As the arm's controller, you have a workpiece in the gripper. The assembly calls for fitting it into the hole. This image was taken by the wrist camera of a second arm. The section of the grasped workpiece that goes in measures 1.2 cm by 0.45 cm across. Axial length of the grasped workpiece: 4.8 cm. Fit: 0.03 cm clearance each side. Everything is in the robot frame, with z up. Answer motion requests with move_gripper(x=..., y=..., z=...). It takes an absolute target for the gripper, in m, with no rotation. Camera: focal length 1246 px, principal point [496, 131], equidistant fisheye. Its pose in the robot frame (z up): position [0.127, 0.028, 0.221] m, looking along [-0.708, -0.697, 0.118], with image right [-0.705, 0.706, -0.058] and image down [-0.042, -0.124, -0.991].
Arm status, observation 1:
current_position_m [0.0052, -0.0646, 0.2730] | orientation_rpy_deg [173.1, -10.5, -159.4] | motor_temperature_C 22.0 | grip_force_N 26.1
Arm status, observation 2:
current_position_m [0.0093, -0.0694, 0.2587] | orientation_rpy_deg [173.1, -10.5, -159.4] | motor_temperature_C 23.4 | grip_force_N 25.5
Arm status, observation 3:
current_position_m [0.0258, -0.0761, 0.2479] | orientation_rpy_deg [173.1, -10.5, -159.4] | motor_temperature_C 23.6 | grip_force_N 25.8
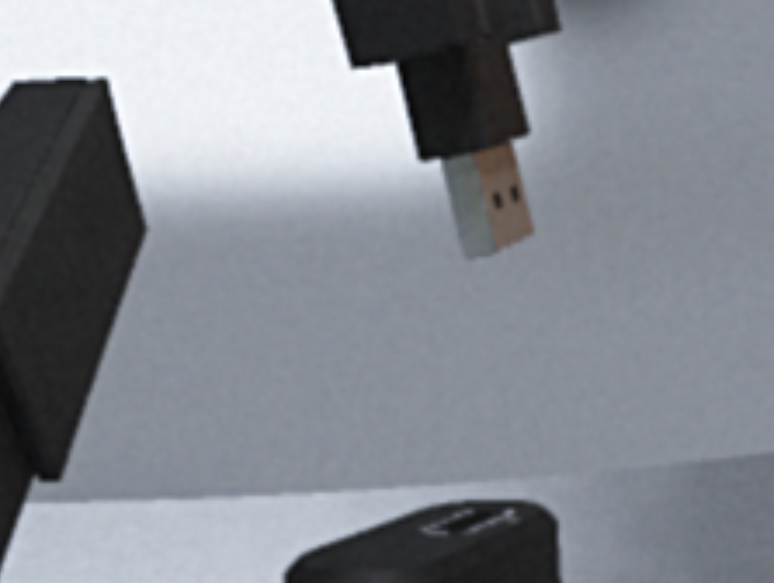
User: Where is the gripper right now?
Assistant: [0.0258, -0.0761, 0.2479]
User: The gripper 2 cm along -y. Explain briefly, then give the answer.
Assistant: Now at [0.0258, -0.0761, 0.2479]
Move by [0.0000, -0.0200, 0.0000]
x: 0.0258 + 0.0000 = 0.0258
y: -0.0761 - 0.0200 = -0.0961
z: 0.2479 + 0.0000 = 0.2479
Answer: move_gripper(x=0.0258, y=-0.0961, z=0.2479)
